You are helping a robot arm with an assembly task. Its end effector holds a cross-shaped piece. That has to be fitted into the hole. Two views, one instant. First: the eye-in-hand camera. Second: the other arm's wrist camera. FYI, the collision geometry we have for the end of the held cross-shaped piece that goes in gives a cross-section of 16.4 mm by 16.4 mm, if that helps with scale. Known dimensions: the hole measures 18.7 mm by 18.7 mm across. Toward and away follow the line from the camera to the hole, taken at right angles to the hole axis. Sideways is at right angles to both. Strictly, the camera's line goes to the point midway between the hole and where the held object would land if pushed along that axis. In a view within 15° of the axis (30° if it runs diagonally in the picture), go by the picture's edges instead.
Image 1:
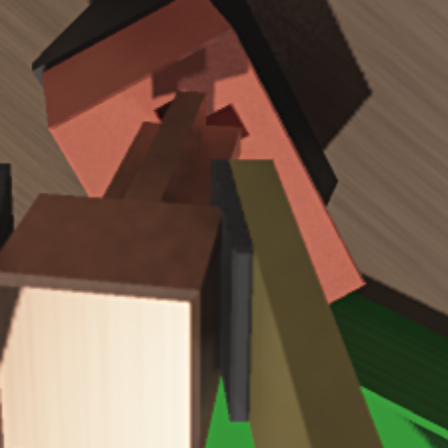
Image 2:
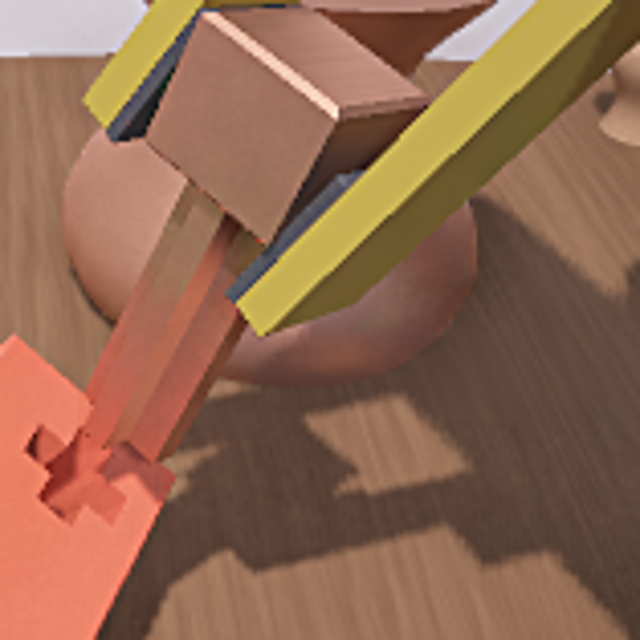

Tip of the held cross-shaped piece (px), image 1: (192, 135)
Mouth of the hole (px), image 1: (194, 143)
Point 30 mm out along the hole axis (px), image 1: (228, 210)
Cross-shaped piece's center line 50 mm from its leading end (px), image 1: (130, 285)
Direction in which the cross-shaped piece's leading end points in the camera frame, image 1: [0.21, -0.31, 0.93]
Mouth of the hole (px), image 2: (76, 474)
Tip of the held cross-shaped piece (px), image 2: (125, 428)
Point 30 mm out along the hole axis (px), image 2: (194, 384)
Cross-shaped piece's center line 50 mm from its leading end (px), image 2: (259, 174)
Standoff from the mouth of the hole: 0.94 cm
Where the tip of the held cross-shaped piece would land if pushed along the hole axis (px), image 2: (90, 455)
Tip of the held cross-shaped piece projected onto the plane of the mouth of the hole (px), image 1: (183, 117)
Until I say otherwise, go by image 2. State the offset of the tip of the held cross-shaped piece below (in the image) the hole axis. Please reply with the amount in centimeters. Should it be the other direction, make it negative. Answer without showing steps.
-0.10
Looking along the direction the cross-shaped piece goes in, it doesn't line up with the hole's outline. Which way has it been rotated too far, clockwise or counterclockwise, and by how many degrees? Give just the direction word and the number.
clockwise 27
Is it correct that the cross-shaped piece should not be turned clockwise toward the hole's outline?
Yes
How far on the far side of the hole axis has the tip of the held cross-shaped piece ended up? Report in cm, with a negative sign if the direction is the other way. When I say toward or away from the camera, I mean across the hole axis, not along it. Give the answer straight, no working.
0.53
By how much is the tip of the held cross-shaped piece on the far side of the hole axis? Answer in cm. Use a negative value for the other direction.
0.53
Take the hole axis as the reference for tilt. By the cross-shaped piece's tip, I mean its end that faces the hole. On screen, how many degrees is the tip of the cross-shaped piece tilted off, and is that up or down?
19°, down
